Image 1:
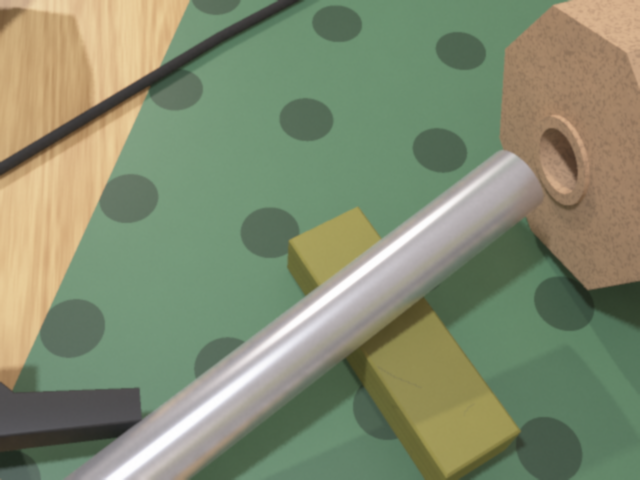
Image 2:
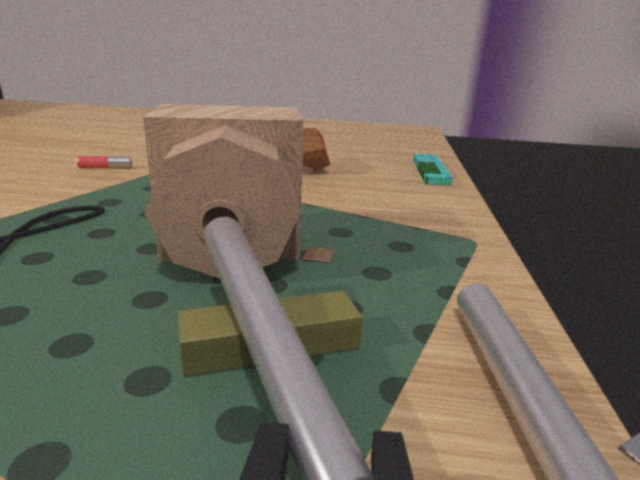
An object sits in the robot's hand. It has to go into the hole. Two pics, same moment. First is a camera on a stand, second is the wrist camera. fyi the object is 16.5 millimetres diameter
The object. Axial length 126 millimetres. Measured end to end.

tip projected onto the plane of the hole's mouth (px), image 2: (224, 223)
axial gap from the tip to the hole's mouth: 11.9 mm
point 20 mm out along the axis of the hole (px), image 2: (216, 240)
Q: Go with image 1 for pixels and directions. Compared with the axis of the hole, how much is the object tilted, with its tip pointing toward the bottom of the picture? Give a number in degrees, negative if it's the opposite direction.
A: -20
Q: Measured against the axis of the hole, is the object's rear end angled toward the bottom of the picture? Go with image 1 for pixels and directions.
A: yes
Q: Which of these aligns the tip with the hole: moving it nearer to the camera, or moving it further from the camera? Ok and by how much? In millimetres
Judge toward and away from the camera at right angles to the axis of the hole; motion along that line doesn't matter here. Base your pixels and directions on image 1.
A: further, 0.9 mm
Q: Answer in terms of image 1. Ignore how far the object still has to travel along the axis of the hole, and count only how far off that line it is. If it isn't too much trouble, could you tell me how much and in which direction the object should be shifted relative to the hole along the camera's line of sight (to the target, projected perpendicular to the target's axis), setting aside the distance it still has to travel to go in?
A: 0.9 mm away from the camera
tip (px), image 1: (518, 178)
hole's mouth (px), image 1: (557, 161)
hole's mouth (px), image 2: (220, 223)
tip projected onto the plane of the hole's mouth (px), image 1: (561, 165)
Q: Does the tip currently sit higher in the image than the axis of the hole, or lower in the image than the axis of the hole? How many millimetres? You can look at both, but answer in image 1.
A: lower, 1.4 mm
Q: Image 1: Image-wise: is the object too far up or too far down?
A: Too far down
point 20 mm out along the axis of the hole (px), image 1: (485, 182)
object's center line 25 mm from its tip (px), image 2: (237, 264)
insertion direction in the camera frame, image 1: [0.94, -0.27, 0.22]
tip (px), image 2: (222, 233)
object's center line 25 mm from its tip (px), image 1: (440, 238)
